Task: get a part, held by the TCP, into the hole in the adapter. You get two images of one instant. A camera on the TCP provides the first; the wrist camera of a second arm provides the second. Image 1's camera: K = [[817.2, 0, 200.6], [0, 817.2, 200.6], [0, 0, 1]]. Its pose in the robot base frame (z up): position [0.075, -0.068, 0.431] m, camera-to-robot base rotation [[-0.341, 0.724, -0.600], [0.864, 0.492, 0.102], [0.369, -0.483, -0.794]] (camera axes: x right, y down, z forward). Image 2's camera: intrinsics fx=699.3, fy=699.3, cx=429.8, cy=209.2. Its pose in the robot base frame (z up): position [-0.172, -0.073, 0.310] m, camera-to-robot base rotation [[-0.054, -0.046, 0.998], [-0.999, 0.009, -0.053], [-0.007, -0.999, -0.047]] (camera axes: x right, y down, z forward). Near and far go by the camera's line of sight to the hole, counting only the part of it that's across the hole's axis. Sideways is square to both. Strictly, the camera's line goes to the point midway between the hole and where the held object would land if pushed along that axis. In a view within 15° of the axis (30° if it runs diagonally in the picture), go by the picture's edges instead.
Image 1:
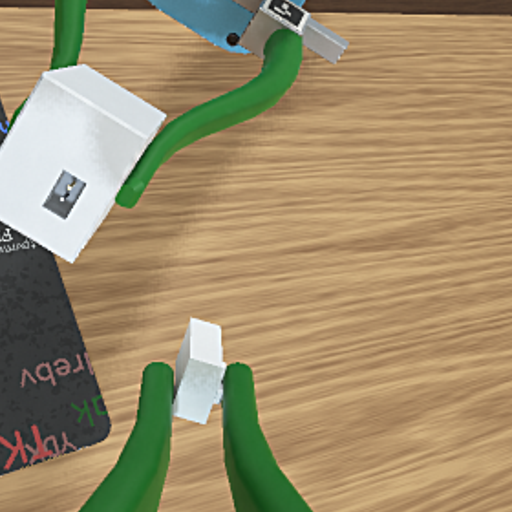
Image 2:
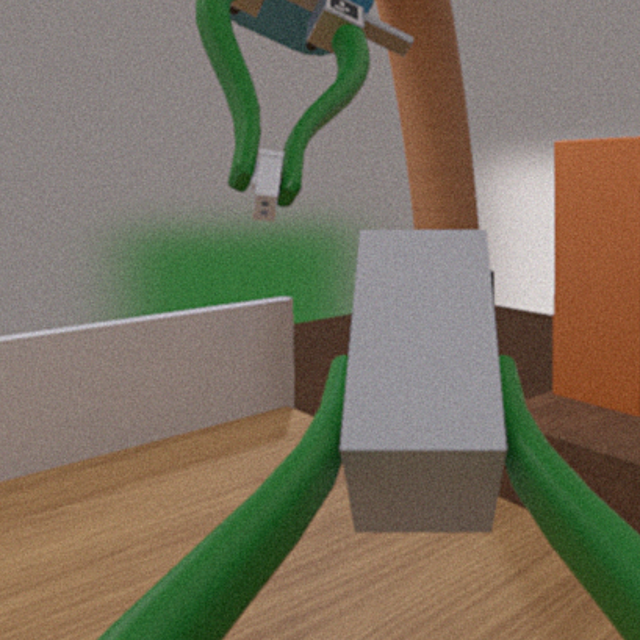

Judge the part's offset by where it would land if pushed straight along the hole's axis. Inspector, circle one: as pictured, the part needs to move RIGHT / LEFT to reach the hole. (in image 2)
Right
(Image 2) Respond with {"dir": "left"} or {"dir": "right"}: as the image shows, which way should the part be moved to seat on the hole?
{"dir": "right"}
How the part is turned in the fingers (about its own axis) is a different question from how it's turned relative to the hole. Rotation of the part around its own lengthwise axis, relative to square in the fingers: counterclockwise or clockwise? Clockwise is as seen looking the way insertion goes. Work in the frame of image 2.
clockwise
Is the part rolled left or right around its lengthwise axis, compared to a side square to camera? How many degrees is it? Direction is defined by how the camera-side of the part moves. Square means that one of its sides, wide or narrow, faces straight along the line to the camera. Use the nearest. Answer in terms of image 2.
left, 1°
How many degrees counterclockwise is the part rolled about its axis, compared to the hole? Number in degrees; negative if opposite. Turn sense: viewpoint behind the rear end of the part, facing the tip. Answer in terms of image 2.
+13
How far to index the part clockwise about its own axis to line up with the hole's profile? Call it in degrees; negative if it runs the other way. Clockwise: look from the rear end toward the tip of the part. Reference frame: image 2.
+13
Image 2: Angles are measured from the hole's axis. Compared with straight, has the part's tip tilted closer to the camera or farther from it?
Closer to the camera.
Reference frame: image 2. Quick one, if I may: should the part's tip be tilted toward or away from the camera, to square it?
Away
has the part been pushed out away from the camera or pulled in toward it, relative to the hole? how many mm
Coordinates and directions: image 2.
pushed out away from the camera, 9 mm
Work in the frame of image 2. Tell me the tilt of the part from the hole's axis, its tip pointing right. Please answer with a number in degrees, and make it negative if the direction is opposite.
+4
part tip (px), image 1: (198, 343)
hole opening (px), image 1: (64, 195)
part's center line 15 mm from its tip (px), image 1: (197, 384)
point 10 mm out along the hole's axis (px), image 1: (54, 204)
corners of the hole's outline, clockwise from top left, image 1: (63, 169), (87, 183), (65, 220), (42, 206)
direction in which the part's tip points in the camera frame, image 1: [0.00, -0.28, 0.96]
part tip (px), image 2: (264, 208)
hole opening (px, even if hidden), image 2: (405, 290)
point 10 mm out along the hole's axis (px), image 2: (406, 256)
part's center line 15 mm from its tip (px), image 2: (269, 171)
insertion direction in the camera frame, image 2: [0.01, 0.70, -0.72]
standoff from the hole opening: 29 mm
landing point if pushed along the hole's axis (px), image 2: (243, 297)
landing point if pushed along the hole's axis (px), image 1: (204, 293)
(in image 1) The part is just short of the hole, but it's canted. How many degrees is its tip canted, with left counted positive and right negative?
+4°
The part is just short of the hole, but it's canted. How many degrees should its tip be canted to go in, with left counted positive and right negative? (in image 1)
-4°
